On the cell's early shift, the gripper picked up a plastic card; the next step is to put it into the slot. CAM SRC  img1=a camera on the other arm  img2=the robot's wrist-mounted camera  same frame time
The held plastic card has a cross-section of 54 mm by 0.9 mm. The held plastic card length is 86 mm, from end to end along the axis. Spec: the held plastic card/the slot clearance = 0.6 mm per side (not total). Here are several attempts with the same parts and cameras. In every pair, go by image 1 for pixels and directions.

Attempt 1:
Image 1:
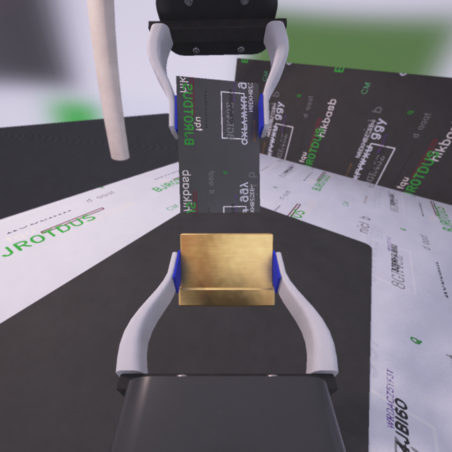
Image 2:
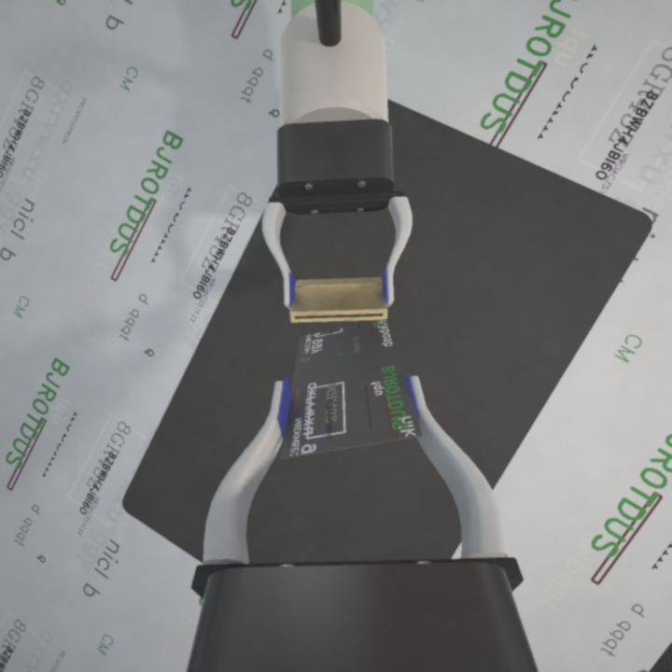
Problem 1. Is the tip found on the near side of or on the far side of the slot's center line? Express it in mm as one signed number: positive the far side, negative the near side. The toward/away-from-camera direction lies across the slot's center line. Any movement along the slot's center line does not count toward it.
0
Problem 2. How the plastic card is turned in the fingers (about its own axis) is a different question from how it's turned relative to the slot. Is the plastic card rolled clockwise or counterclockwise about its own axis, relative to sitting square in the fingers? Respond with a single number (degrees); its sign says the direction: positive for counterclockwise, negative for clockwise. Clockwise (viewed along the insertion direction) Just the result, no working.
11
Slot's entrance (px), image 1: (226, 233)
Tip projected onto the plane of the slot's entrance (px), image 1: (221, 233)
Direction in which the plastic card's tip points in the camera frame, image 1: [0.02, 1.00, 0.05]

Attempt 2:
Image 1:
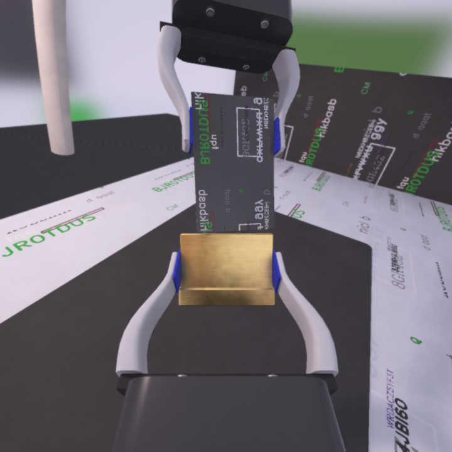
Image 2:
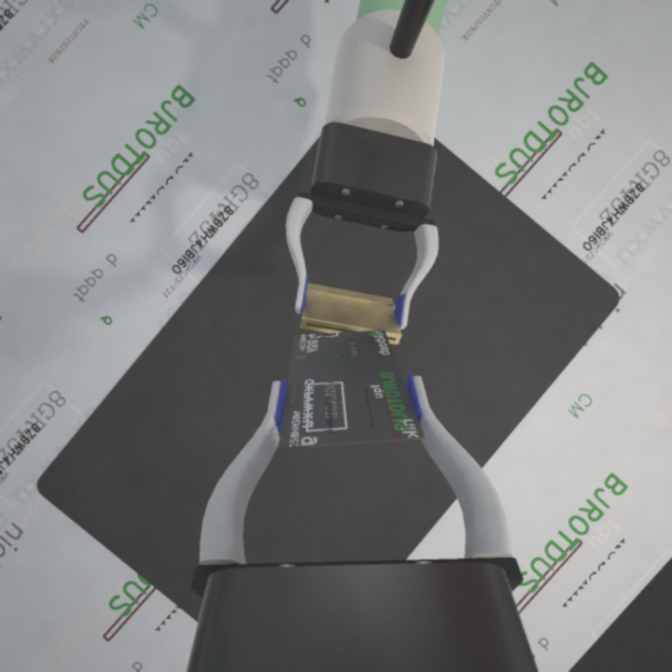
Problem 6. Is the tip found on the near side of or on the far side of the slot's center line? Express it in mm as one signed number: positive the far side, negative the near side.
1
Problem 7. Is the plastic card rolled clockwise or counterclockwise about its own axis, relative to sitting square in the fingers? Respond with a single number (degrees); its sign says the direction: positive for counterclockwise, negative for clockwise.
0
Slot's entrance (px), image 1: (226, 233)
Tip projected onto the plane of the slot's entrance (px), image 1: (237, 233)
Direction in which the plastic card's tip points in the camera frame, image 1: [0.03, 0.99, 0.12]

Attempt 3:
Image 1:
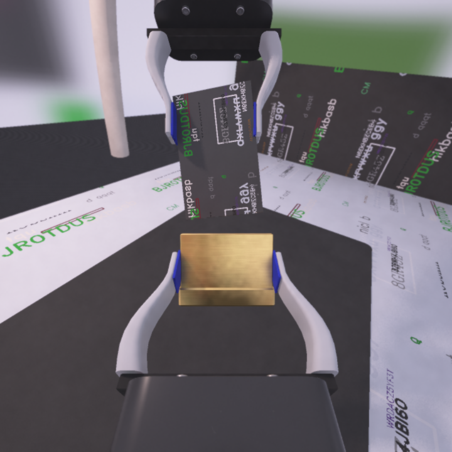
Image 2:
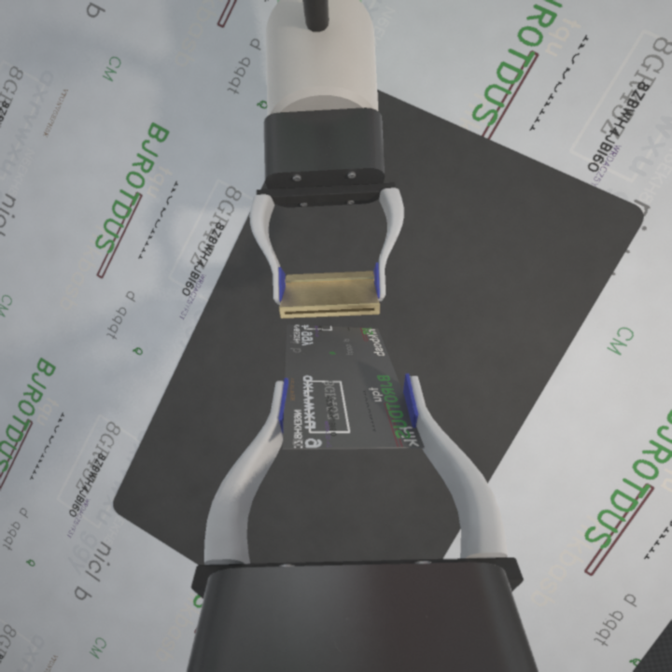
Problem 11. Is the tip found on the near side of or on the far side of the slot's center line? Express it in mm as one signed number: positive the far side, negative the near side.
4
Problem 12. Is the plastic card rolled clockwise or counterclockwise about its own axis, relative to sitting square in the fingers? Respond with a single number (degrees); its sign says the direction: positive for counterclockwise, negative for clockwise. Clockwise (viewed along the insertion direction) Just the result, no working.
-9
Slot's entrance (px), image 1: (226, 233)
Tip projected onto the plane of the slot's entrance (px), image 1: (223, 233)
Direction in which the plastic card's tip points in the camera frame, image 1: [0.10, 0.99, 0.04]
